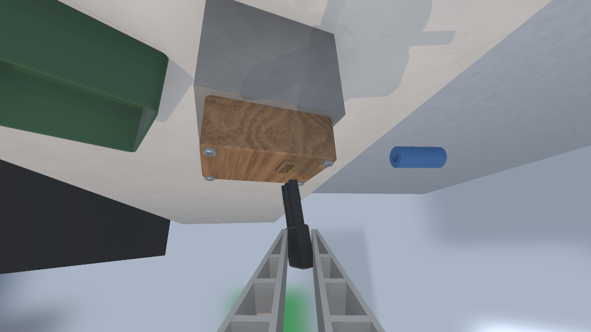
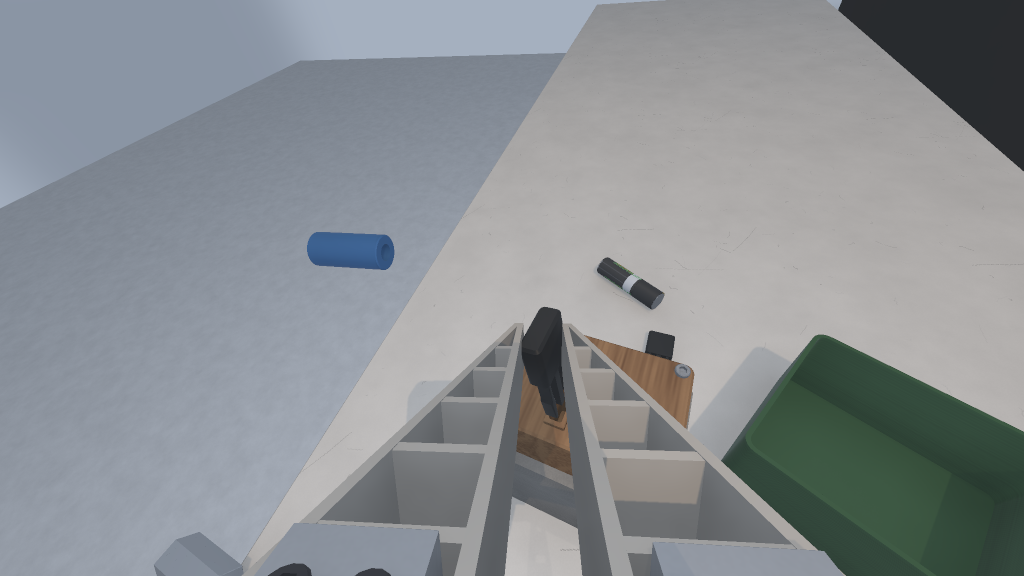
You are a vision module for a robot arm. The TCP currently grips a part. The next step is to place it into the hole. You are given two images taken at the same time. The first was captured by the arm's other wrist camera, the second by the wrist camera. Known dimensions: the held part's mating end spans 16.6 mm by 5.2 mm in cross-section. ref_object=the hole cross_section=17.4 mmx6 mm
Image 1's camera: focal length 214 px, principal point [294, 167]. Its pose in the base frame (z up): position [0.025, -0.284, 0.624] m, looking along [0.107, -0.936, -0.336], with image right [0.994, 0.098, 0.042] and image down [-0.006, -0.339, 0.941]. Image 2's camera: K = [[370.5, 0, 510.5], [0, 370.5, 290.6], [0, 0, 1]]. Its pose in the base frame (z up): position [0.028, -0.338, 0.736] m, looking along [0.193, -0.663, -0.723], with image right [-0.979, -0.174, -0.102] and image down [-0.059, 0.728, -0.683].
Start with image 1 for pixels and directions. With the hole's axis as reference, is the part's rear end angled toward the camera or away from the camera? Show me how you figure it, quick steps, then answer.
If it were straight, the part would be seen about 74° from end-on
It's seen about 77° from end-on
Its rear end leans 77 - 74 = 3° away from the camera, so its tip points toward the camera
Final answer: Away
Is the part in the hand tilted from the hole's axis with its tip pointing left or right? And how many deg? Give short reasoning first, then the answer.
Tip at [288, 182]
30 mm back along its center line: [296, 232]
If it were straight, that would be at [290, 233]
The difference has a component of 6.0 px right
At about 1.73 px/mm, that's 6.0 / 1.73 = 3.5 mm
Its rear end leans asin(3.5 / 30) = 7° that way, so its tip points left
Final answer: Left, 7°
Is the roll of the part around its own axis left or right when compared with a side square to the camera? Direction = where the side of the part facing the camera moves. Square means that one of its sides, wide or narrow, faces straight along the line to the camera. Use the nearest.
Right
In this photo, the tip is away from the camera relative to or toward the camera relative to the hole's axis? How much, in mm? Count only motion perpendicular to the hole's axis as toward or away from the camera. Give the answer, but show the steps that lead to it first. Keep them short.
Image 1: tip at [288, 182], hole at [286, 169]
Image 2: tip at [557, 400], hole at [561, 403]
Let g be the gap along the axis, d the offset away from image 1's camera, and s the offset to the right in image 1
s ≈ 1.4 mm
In image 1 it looks 8.6 mm out along the axis: 0.94 g + 0.33 d = 8.6
In image 2 it looks 1.0 mm out along the axis: 0.44 g + 0.9 d + 0.01 s = 1.0
Solving: g = 10.6 mm, d = -4.1 mm
Final answer: Toward, 4.1 mm
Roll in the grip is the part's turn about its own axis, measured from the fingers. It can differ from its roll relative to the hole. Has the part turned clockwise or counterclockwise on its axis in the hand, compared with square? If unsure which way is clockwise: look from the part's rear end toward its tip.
Clockwise
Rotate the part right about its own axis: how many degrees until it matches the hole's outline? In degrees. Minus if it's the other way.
-2
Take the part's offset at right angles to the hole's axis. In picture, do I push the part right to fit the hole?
No
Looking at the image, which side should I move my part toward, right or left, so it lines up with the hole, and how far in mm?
Left, 1.4 mm
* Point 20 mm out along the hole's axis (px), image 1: [287, 199]
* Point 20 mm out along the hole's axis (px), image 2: [561, 381]
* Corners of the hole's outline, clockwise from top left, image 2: [561, 385], [573, 389], [561, 423], [548, 418]
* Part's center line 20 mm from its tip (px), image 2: [551, 374]
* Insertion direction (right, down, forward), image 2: [0.10, 0.68, 0.72]
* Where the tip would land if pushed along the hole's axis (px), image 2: [558, 412]
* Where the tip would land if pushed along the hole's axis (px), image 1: [288, 166]
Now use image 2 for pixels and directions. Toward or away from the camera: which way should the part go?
Away from the camera
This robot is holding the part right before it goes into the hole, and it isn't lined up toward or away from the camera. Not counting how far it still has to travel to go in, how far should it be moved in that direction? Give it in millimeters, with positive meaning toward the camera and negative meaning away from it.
-4.2 mm
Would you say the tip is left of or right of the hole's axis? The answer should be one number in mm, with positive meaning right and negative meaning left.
-1.5
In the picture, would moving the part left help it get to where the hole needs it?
No
